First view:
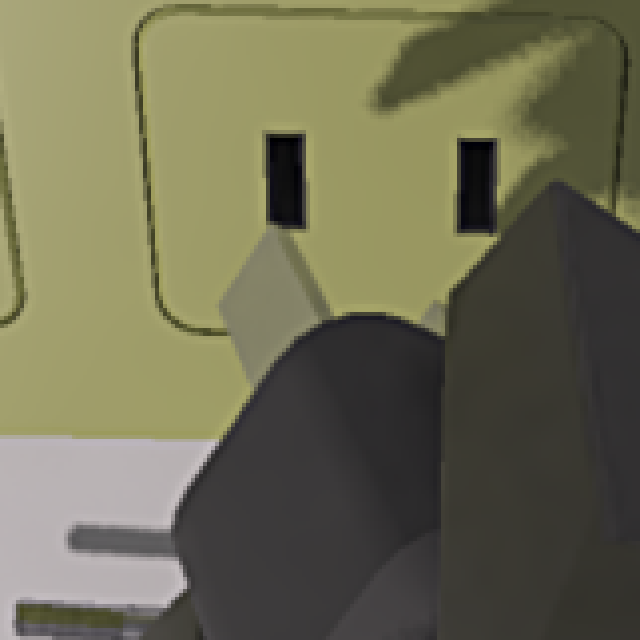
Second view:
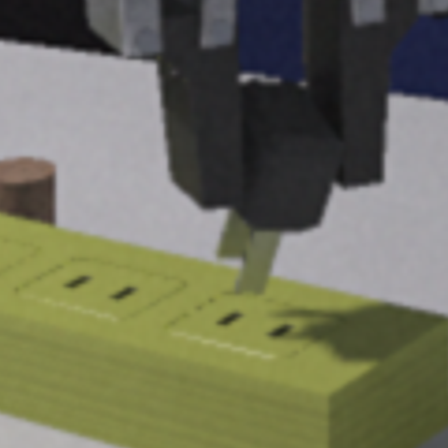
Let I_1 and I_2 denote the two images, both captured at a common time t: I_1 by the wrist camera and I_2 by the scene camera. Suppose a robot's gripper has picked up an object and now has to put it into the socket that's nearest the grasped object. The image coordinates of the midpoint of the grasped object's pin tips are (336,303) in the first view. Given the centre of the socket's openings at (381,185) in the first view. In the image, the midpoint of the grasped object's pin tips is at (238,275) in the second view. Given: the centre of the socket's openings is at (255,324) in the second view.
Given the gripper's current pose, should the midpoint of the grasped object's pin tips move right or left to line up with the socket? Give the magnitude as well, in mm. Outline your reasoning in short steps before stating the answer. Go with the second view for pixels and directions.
Leading end at (238,275), socket at (255,324)
Gap along the axis ≈ 11.4 mm
Pushed straight in, it lands at (240,325)
Its miss has a component of 14.8 px left
Scale that way ≈ 4.8 px/mm
Offset = 14.8 / 4.8 = 3.1 mm
So: 3.1 mm right
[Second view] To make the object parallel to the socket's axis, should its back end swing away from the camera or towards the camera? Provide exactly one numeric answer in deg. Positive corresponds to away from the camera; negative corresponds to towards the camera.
10
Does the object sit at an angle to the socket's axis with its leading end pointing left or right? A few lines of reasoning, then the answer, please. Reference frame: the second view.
Leading end at (238,275)
30 mm back along its center line: (275,154)
If it were straight, that would be at (234,139)
The difference has a component of 41.0 px right
At about 4.95 px/mm, that's 41.0 / 4.95 = 8.3 mm
Its back end leans asin(8.3 / 30) = 16° that way, so its leading end points left
So: left
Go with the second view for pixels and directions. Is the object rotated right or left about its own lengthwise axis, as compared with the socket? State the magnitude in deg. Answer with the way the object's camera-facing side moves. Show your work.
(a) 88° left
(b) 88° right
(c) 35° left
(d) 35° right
Across its leading end, its midline runs from (224,274) to (252,275)
Matched to the socket, that would run from (229,279) to (247,270)
So it's rolled about 35° left
So: c
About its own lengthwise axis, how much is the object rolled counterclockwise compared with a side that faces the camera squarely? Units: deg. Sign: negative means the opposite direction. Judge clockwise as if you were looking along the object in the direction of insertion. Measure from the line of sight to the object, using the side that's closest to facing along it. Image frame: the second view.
28
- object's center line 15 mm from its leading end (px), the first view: (407,441)
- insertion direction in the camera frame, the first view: [0.00, -0.62, 0.78]
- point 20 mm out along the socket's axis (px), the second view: (252,236)
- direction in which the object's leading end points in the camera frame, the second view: [-0.18, 0.82, 0.54]
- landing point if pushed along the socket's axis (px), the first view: (346,208)
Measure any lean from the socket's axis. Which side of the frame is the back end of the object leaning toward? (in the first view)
Right
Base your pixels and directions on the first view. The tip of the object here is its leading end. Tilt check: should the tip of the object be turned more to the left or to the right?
right
